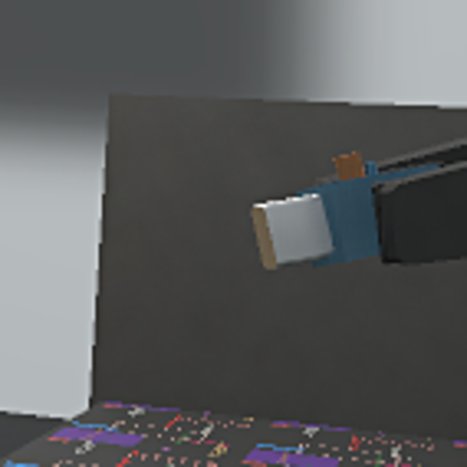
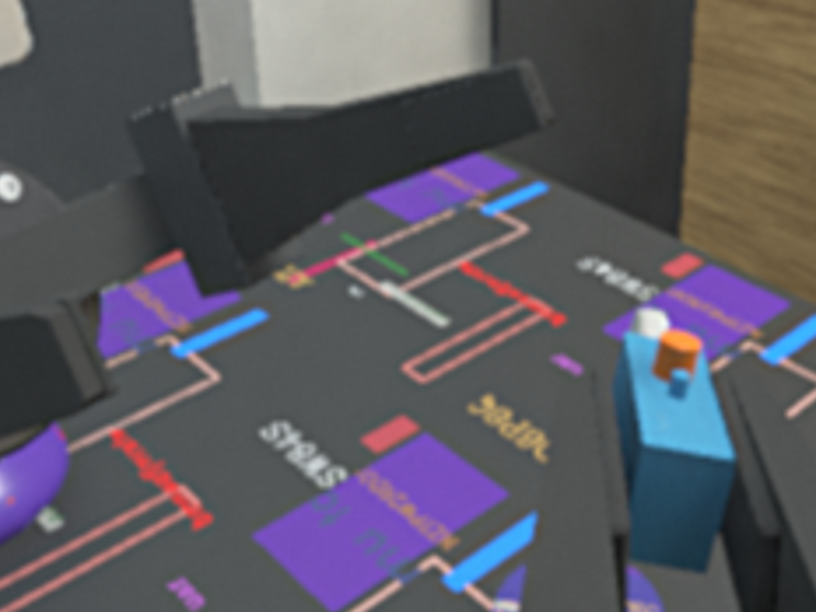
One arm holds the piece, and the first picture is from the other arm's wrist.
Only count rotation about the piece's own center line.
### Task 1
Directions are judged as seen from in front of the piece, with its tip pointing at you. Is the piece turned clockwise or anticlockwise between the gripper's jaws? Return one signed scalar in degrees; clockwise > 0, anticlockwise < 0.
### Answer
-10.9
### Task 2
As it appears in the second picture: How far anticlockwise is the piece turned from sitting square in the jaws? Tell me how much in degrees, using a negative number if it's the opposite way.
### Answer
-10.9
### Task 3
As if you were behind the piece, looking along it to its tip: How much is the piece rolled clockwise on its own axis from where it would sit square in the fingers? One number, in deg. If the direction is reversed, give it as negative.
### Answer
+10.9
